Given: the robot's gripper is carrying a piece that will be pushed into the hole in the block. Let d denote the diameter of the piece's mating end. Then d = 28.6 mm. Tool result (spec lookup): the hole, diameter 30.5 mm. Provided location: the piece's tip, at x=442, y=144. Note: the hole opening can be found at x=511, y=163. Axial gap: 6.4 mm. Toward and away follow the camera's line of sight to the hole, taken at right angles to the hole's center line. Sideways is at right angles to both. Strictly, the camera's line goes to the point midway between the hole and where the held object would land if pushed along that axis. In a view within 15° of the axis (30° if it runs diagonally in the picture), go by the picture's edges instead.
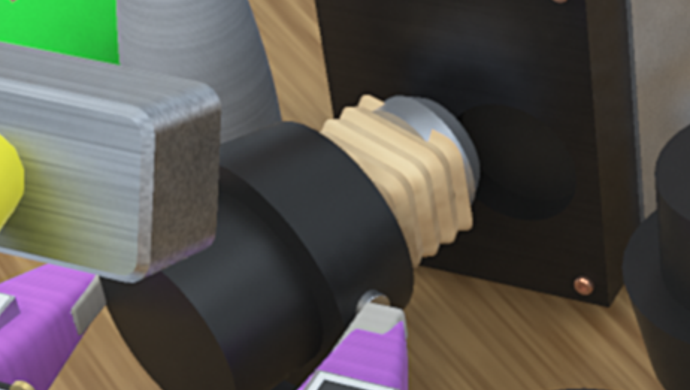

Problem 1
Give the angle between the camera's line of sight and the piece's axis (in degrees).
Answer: 60
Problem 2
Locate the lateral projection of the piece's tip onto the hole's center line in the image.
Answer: x=498, y=180
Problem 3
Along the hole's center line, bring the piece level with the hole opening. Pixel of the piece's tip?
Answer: x=455, y=127
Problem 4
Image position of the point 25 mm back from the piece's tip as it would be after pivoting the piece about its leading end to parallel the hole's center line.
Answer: x=389, y=213
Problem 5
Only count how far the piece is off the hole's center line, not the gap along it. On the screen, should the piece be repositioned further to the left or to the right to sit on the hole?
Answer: It should be repositioned further to the right.
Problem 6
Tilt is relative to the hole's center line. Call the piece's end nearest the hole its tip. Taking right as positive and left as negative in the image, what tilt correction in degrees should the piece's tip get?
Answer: -15°
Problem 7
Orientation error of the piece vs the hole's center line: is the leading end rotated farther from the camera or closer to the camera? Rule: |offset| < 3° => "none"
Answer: Closer
